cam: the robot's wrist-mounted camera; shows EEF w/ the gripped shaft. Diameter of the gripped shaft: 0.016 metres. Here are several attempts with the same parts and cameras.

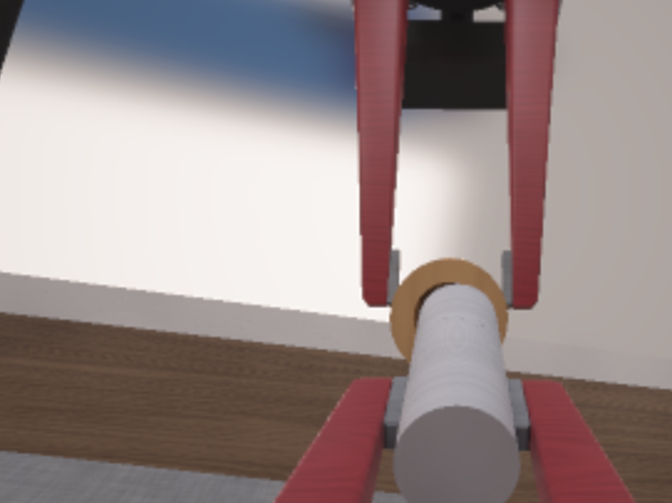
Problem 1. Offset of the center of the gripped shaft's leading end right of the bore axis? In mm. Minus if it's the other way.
2.1

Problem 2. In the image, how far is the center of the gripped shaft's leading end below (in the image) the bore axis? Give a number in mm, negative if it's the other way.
-0.8

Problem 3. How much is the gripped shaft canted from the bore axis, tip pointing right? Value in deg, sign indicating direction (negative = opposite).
0

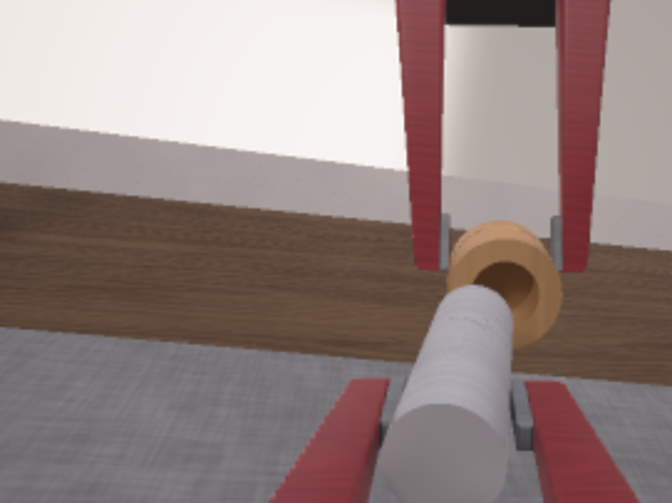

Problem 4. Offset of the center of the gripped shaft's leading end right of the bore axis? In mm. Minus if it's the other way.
-7.6

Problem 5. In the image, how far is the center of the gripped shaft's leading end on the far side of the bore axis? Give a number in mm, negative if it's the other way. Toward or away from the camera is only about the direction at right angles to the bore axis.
-1.6

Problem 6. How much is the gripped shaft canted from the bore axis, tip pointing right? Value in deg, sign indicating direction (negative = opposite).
6

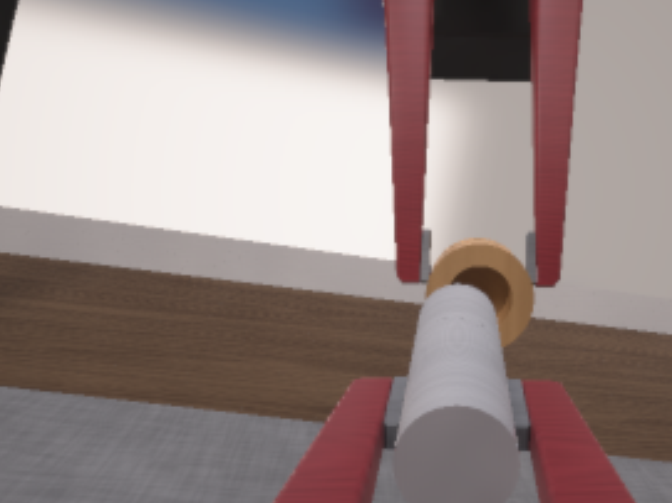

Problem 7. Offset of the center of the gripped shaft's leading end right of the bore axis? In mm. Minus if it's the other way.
-5.4

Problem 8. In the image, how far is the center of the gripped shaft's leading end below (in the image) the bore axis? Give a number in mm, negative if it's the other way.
0.0

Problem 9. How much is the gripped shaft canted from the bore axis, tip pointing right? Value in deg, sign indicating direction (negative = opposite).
0

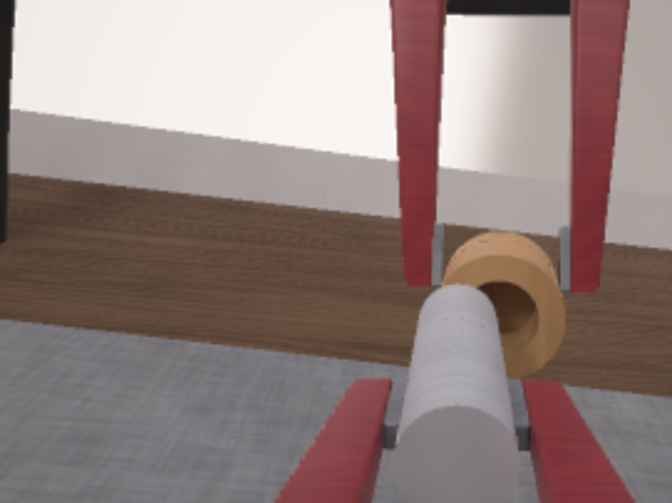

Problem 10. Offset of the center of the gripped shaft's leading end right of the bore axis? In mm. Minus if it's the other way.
-8.4

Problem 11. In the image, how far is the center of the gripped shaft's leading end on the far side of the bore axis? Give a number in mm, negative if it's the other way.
1.2

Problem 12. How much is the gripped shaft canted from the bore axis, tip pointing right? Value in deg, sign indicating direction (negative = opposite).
-4

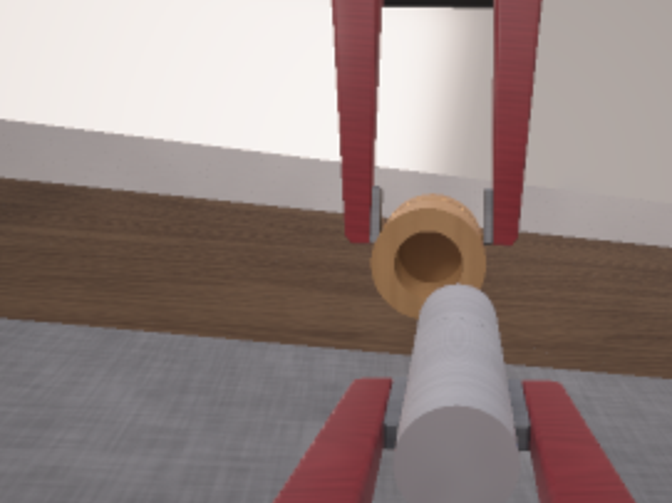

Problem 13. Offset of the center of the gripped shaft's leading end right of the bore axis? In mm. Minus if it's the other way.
7.6

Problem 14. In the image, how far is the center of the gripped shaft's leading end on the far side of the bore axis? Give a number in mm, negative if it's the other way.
5.7

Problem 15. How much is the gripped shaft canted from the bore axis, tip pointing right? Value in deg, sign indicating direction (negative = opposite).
0

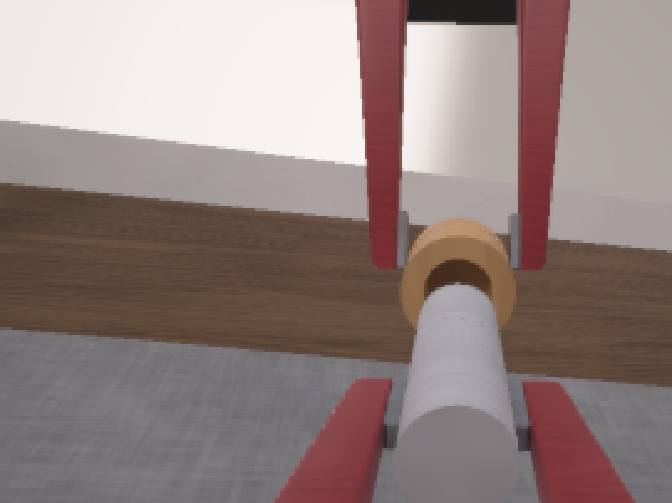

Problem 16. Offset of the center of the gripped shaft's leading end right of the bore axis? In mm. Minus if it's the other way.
0.0

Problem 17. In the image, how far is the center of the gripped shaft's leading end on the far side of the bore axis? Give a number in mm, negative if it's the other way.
0.0

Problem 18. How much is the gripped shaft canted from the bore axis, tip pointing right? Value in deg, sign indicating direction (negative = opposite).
0
